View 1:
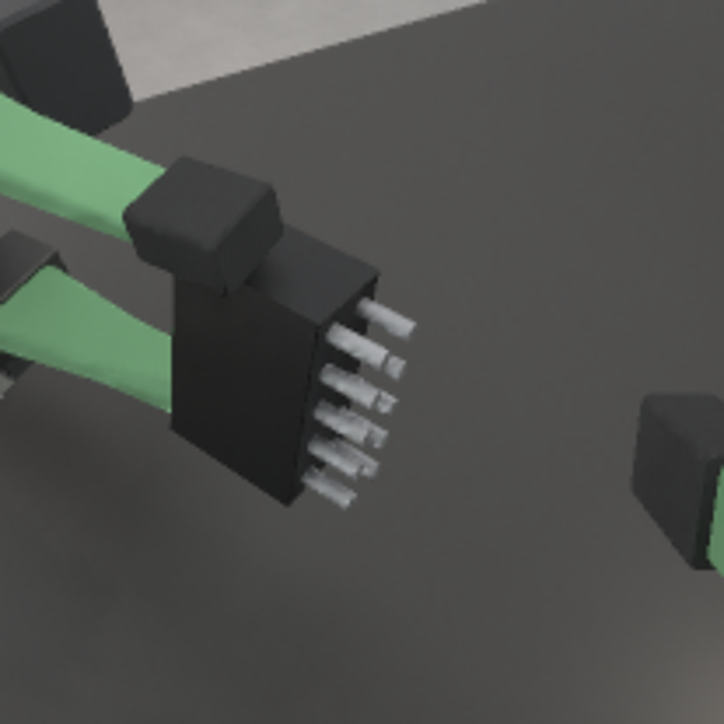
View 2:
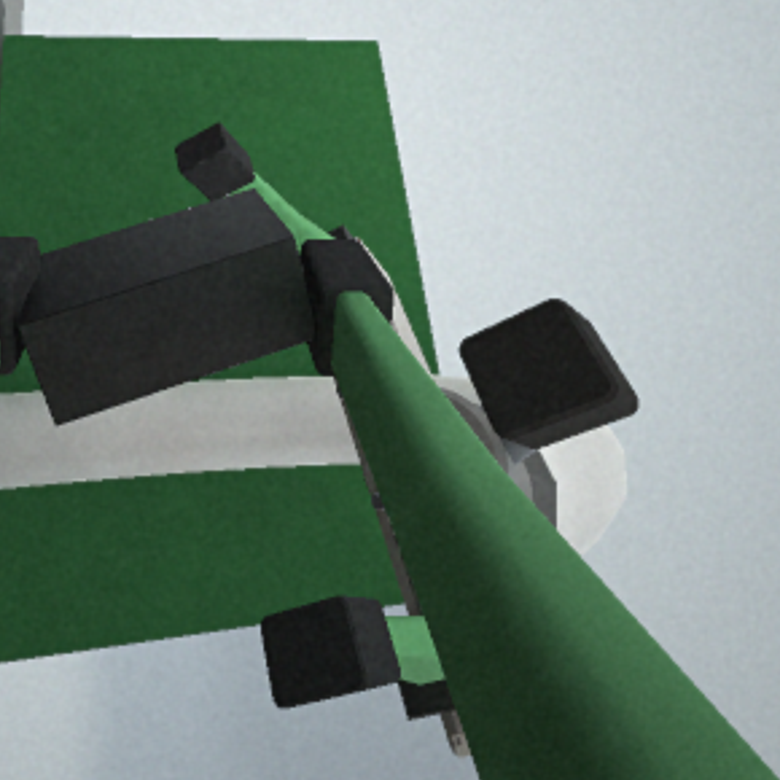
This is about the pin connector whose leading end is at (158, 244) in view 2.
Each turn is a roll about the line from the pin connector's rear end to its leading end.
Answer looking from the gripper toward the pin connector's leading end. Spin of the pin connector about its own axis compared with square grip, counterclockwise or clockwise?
counterclockwise
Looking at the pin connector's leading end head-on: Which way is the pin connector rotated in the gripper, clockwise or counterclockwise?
clockwise
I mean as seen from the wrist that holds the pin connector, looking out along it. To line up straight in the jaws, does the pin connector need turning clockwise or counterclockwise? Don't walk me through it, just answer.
clockwise
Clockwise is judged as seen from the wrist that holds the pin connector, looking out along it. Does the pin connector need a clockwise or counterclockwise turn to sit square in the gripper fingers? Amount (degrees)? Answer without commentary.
17 deg clockwise
